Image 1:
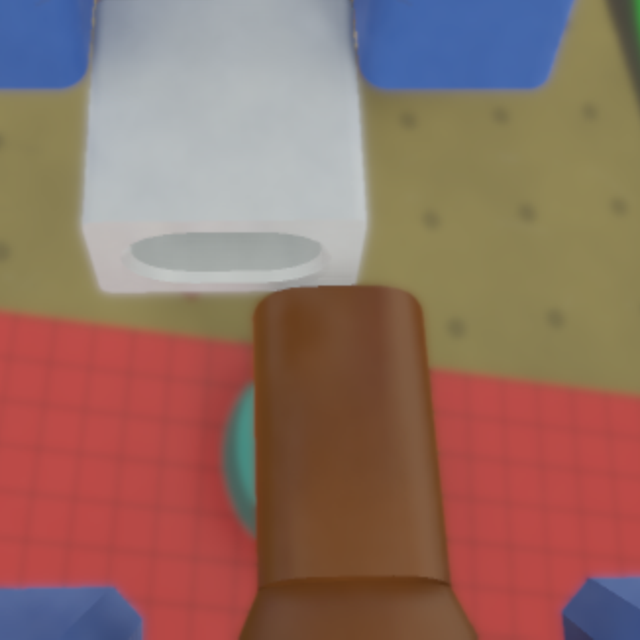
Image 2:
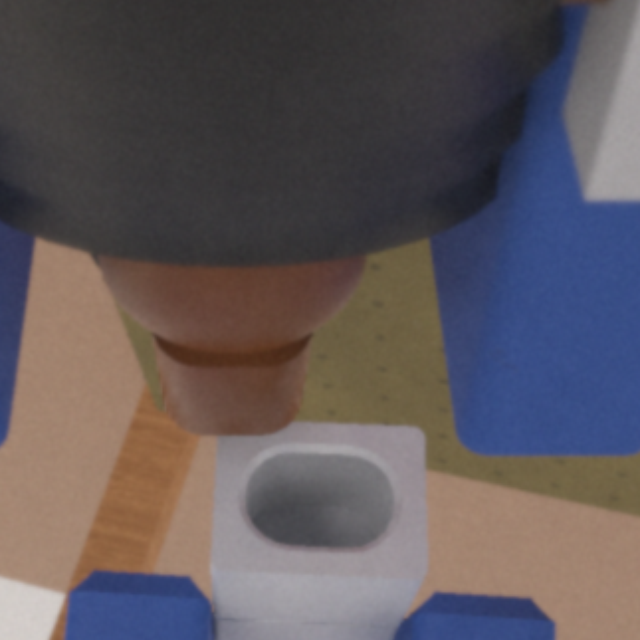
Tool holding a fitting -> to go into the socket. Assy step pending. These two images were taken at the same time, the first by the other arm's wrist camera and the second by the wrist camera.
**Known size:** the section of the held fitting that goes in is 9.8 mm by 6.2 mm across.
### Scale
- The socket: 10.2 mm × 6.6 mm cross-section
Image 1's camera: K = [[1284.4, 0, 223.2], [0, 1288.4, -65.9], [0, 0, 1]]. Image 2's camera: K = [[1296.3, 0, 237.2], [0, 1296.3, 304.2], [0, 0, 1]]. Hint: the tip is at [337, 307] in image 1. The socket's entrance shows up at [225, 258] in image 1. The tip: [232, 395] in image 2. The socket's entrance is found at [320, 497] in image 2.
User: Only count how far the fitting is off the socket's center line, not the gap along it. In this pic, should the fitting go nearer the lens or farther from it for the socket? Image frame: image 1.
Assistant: Nearer
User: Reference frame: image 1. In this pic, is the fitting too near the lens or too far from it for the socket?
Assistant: Too far
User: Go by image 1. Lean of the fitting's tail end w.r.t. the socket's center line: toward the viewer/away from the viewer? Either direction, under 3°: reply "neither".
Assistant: toward
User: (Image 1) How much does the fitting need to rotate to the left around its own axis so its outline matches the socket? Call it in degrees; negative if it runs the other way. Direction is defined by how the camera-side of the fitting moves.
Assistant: -2
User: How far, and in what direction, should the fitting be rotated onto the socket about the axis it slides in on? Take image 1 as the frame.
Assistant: 2 degrees clockwise
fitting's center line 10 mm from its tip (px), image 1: [348, 490]
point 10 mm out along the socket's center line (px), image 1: [226, 458]
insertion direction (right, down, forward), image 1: [0.00, -0.83, 0.56]
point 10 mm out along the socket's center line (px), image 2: [331, 443]
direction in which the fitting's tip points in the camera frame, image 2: [0.00, 0.37, 0.93]
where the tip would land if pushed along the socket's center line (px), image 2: [232, 397]
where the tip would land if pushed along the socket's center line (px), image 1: [336, 300]
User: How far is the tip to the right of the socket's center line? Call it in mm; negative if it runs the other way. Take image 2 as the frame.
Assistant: -7
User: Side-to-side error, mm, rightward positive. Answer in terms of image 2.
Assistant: -7 mm
